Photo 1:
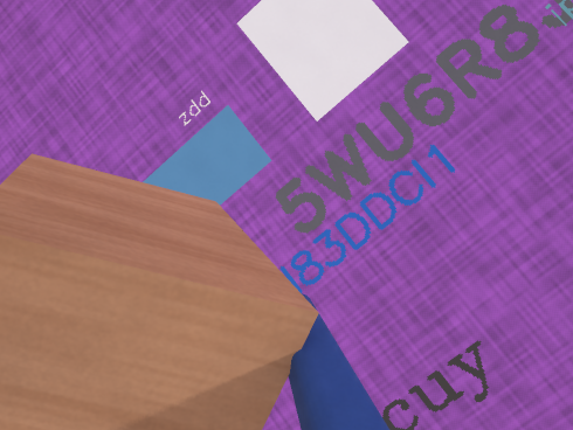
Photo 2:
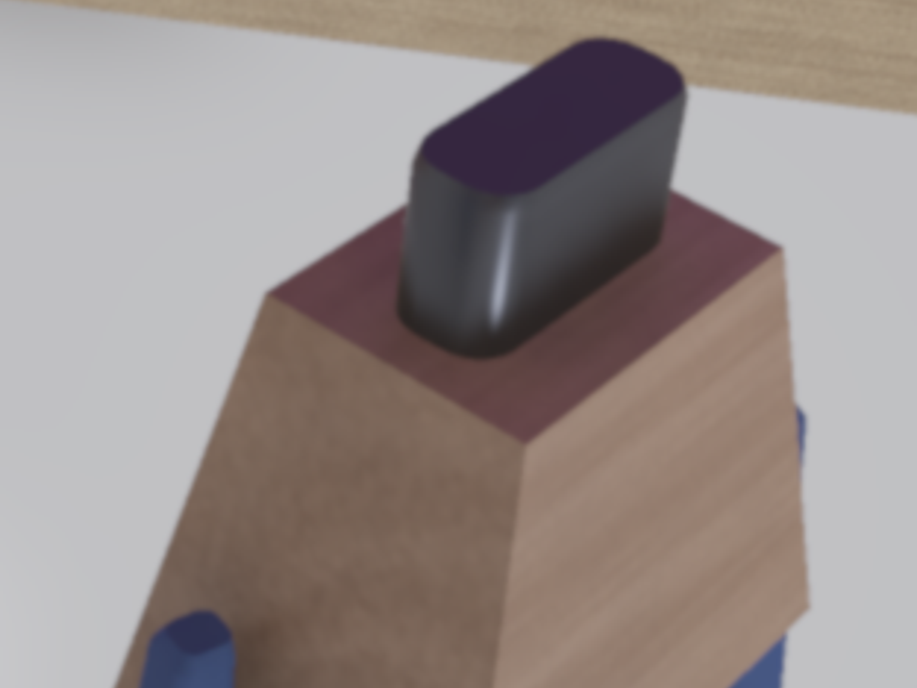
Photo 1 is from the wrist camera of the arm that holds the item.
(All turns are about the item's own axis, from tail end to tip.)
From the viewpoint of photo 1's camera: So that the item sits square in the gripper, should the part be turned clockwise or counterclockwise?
Counterclockwise
